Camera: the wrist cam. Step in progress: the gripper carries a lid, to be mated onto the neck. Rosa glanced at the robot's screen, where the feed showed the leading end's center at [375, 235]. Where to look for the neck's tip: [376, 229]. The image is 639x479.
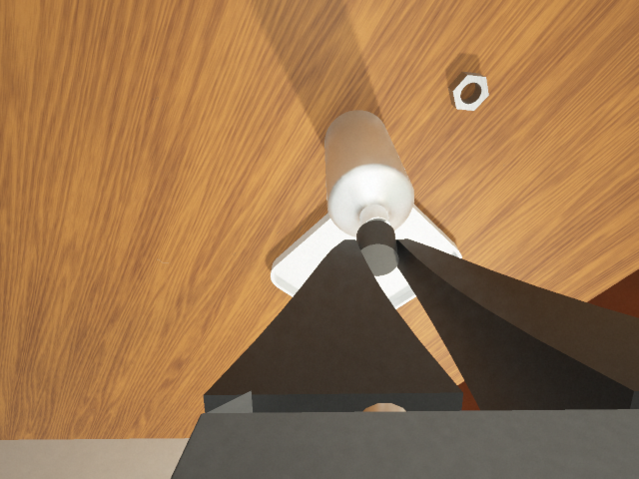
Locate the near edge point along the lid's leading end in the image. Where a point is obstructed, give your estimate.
[372, 220]
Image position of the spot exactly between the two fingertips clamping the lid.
[375, 251]
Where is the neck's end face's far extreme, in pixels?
[379, 241]
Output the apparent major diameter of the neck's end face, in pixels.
30 px
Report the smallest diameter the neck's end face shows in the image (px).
24 px
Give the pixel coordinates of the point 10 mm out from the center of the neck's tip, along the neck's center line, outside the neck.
[380, 243]
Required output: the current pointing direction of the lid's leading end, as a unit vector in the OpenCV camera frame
[0.09, -0.60, 0.80]
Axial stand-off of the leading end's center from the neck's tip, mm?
4.9 mm
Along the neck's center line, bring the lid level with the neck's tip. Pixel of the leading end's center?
[374, 229]
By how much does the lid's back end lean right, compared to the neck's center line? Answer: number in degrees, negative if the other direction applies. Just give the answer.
-5
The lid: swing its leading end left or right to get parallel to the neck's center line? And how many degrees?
left, 5 degrees
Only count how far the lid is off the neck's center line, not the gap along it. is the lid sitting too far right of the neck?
no
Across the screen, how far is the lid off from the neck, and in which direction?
1.0 mm to the left
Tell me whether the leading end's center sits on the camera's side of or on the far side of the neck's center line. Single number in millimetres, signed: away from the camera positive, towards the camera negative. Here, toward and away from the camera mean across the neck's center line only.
-0.7
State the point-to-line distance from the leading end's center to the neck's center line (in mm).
1.2 mm
